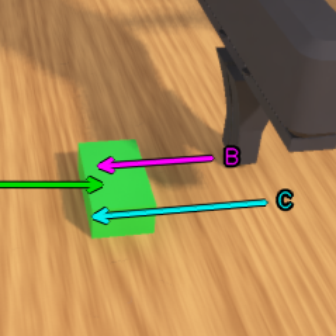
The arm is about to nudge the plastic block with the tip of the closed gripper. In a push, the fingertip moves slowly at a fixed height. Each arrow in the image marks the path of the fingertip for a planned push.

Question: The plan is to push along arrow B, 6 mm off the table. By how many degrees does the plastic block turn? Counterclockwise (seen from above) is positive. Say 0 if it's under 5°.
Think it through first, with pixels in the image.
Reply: The push goes from (211, 158) to (100, 166).
In the image, it goes mostly left.
The center of mass is at (114, 186).
The push's line passes above the center of mass.
Pushing left, above the center of mass, turns it counterclockwise.
Answer: 39
